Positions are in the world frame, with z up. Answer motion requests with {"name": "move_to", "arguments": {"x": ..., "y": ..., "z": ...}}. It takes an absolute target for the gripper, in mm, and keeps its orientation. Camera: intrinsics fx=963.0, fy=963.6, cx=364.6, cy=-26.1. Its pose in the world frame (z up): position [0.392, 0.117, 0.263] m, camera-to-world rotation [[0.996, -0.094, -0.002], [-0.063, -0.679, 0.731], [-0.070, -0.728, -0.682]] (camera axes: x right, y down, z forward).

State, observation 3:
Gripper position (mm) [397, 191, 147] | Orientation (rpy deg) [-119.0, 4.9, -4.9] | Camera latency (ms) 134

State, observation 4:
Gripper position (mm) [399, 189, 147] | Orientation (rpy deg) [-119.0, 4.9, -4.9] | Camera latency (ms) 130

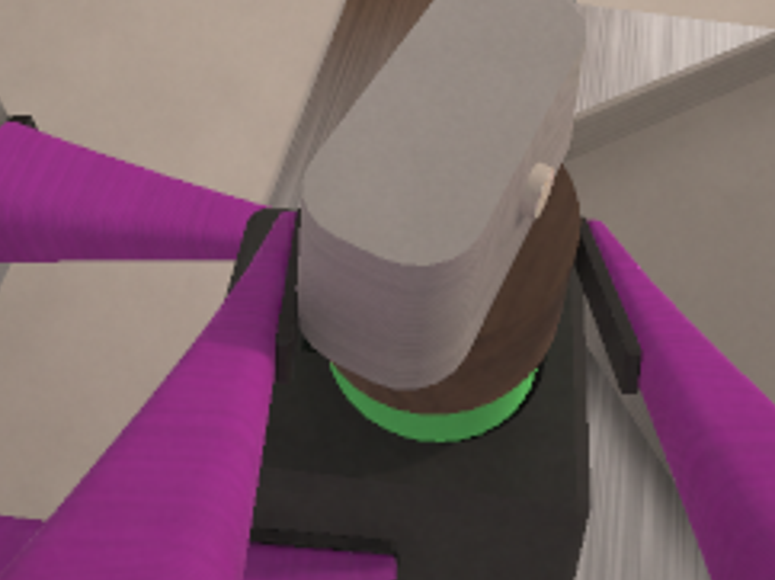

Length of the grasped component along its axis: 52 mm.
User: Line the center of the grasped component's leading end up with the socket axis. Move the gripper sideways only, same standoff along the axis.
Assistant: {"name": "move_to", "arguments": {"x": 401, "y": 192, "z": 147}}
